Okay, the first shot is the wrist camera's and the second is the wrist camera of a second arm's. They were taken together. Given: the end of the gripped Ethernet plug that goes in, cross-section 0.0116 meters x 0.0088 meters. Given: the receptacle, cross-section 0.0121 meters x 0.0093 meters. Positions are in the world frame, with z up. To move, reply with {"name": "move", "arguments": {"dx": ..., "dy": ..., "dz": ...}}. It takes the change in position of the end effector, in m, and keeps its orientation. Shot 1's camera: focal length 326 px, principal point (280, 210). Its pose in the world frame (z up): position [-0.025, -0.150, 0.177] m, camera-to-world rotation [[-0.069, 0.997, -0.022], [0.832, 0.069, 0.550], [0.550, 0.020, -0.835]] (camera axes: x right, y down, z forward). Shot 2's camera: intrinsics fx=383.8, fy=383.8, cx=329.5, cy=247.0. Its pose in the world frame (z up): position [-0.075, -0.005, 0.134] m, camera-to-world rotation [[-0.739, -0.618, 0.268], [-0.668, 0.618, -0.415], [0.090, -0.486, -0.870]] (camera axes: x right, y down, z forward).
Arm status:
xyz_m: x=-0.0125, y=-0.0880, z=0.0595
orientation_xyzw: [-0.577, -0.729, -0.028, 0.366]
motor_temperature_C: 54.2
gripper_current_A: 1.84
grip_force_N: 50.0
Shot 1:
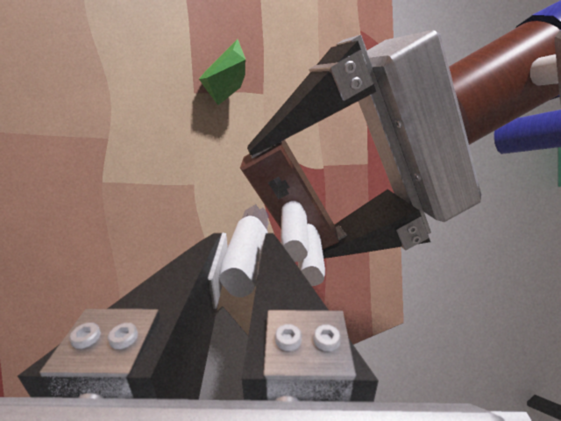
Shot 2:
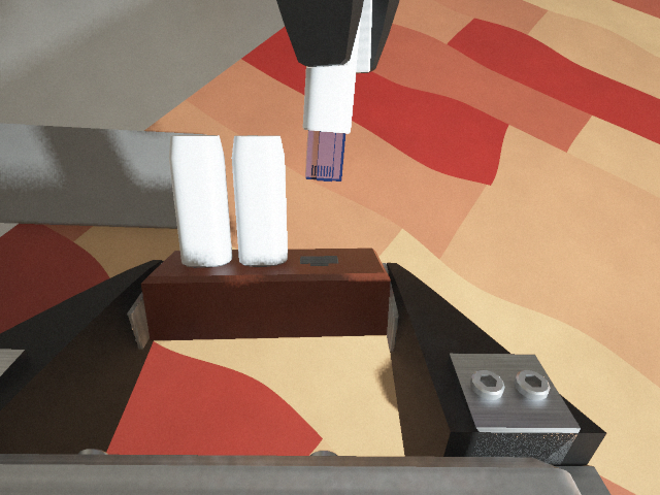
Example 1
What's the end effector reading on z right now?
0.0595

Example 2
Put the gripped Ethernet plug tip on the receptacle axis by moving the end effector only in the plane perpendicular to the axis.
{"name": "move", "arguments": {"dx": -0.0041, "dy": 0.0071, "dz": 0.0074}}
